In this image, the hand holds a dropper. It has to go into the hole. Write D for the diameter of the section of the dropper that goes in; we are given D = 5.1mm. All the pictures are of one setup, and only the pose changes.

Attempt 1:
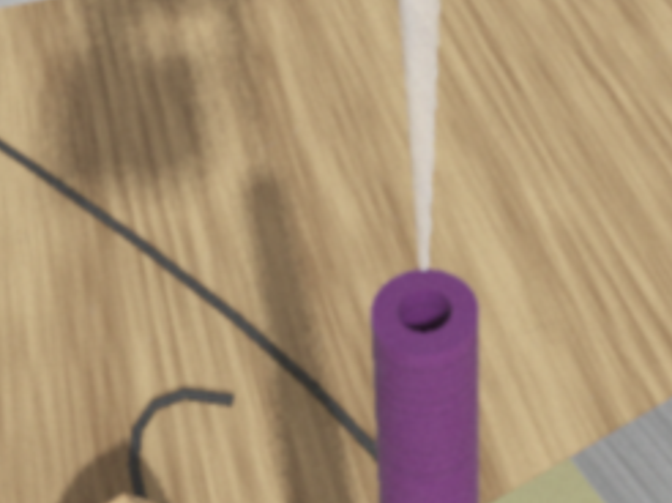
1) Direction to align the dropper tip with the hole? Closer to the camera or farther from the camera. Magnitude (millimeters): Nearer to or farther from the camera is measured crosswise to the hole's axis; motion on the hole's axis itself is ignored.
closer, 0.1 mm
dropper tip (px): (423, 267)
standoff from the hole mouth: 6.6 mm

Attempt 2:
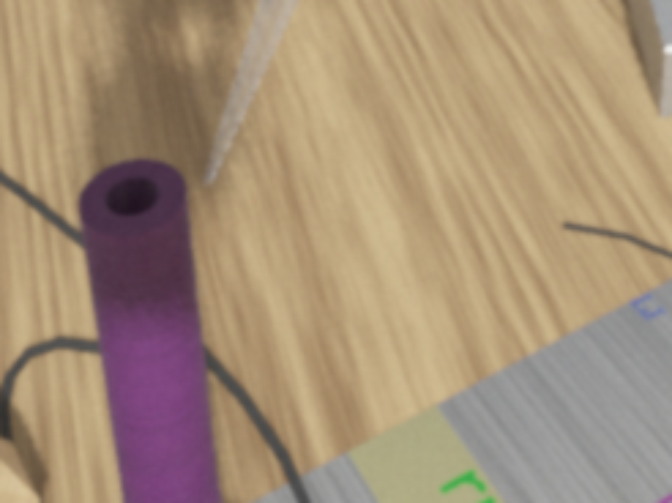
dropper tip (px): (207, 181)
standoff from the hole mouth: 1.9 mm

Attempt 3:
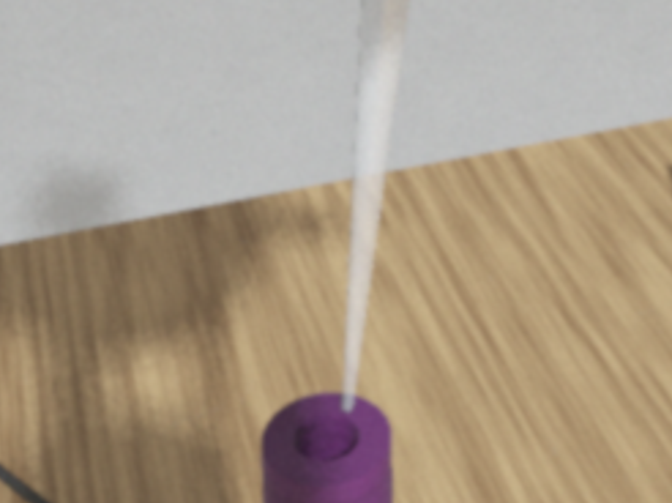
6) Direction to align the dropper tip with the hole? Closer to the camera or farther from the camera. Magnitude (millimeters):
closer, 3.5 mm
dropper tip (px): (347, 407)
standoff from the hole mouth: 0.2 mm

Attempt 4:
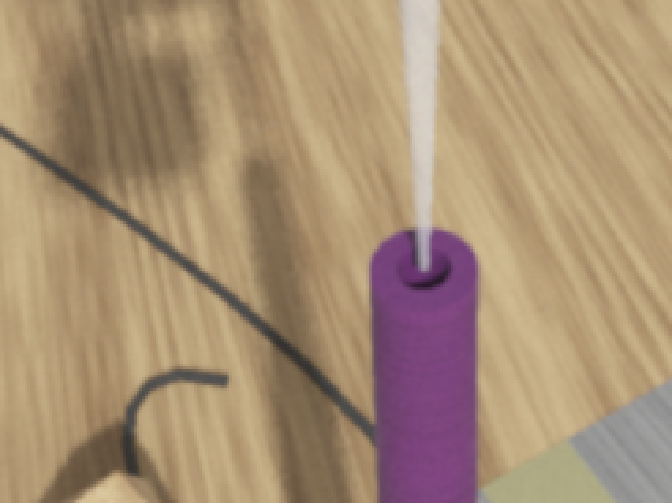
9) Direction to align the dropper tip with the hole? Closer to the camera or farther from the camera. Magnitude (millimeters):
0.0 mm
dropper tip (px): (423, 267)
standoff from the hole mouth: 0.2 mm

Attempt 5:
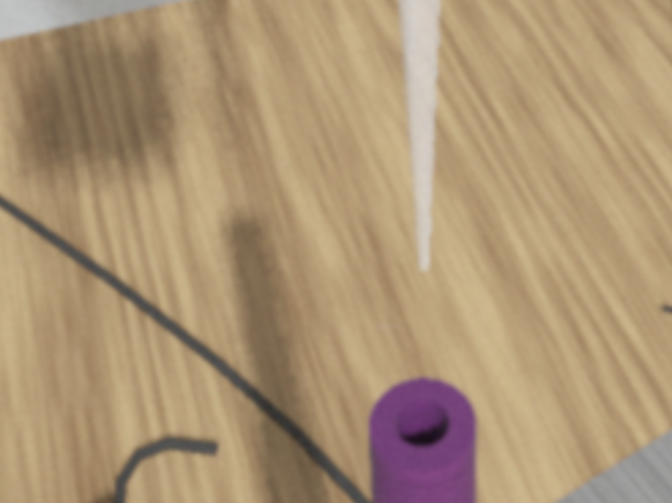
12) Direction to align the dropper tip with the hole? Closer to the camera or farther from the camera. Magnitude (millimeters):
closer, 5.0 mm
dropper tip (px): (423, 267)
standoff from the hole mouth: 19.1 mm

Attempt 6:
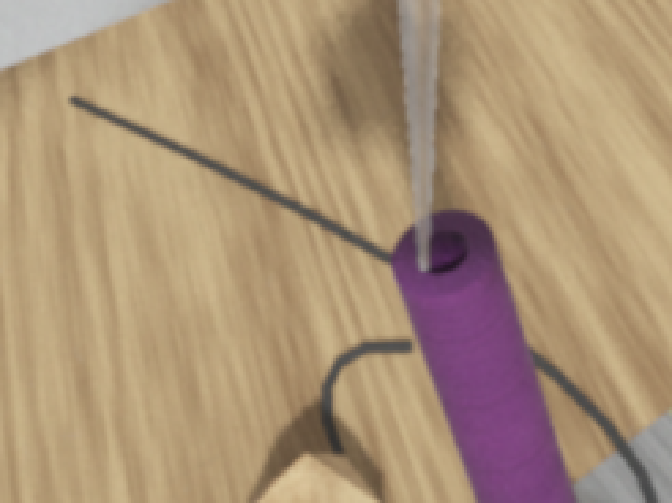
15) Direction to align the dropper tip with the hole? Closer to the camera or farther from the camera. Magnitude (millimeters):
farther, 3.6 mm
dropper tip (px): (423, 267)
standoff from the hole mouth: 2.7 mm

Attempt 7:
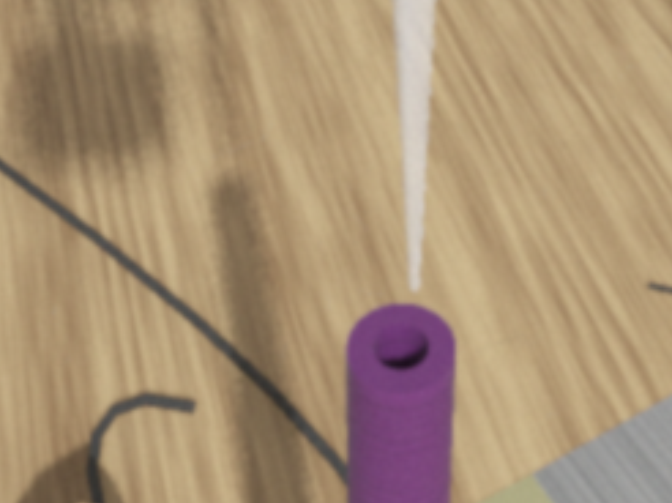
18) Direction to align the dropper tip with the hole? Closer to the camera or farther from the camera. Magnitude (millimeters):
closer, 0.7 mm
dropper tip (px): (413, 287)
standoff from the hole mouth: 8.4 mm

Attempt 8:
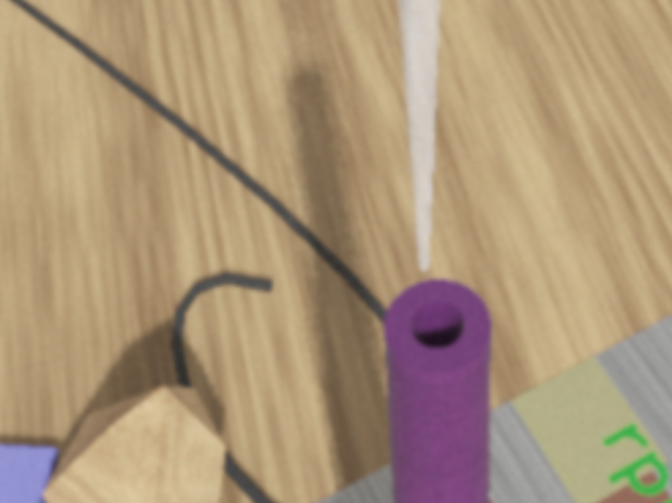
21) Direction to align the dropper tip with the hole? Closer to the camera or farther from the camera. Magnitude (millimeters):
closer, 0.3 mm
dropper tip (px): (423, 267)
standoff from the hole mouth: 9.9 mm
